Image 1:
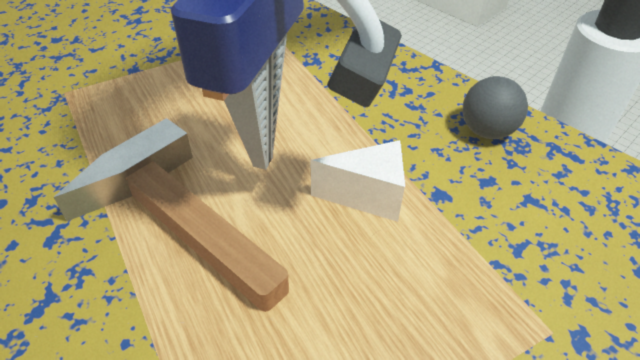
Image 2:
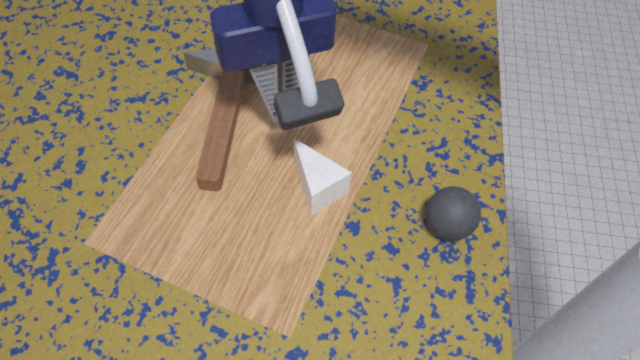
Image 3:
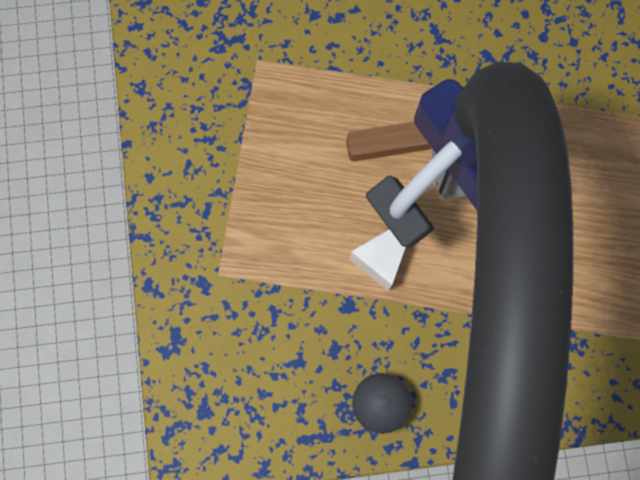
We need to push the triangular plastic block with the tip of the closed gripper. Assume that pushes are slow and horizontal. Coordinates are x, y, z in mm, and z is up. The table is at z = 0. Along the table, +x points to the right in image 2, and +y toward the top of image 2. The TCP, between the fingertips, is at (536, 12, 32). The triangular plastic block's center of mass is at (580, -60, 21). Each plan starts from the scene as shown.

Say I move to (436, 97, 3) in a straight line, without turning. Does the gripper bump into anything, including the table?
Yes

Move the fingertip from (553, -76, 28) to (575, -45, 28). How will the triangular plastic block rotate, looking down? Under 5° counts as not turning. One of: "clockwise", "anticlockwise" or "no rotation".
clockwise

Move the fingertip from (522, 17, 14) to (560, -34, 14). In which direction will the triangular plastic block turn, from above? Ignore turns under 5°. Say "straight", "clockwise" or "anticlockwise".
straight

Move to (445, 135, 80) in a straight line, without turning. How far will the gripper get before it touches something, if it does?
All the way

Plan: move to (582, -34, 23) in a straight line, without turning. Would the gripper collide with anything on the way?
Yes

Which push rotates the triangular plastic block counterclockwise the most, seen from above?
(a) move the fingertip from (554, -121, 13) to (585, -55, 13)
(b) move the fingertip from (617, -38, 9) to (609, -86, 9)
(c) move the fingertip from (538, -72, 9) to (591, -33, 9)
(a)

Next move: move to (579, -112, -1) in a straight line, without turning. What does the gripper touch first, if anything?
The triangular plastic block
